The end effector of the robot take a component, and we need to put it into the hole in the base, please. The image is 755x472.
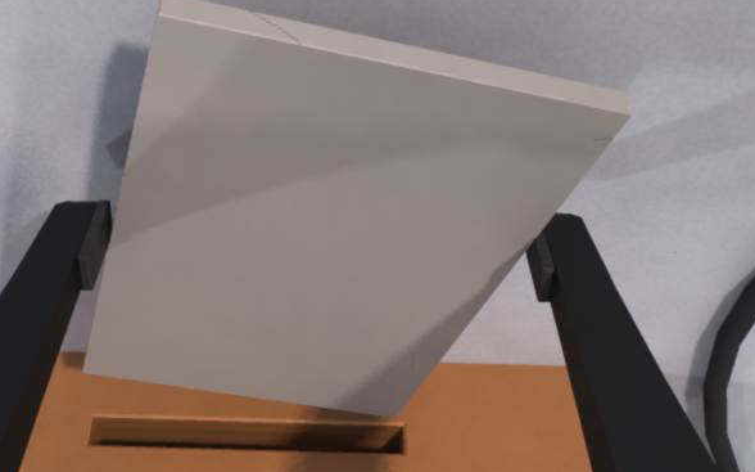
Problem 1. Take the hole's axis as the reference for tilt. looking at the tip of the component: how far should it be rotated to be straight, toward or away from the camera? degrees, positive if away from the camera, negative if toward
-4°

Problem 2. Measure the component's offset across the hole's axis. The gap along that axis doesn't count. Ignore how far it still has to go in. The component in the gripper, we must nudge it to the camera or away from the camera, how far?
To the camera, 3 mm.

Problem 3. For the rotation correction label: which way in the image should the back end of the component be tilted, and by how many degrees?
Left, 14°

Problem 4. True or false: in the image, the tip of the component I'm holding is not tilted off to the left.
False

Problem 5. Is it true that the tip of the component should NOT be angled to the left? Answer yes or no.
yes
